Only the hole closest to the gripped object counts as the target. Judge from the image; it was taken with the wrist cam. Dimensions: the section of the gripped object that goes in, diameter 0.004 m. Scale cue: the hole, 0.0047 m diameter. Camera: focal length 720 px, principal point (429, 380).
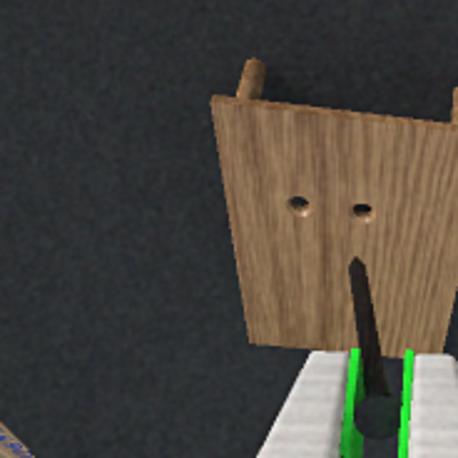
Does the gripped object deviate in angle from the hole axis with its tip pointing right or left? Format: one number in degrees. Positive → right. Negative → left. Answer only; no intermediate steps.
-7
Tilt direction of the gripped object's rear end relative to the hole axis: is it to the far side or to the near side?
Near side
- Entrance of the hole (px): (362, 213)
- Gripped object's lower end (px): (355, 257)
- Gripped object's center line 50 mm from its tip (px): (374, 379)
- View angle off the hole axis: 45°
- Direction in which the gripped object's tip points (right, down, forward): [-0.15, -0.56, 0.81]
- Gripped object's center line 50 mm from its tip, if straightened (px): (331, 452)
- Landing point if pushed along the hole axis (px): (361, 208)
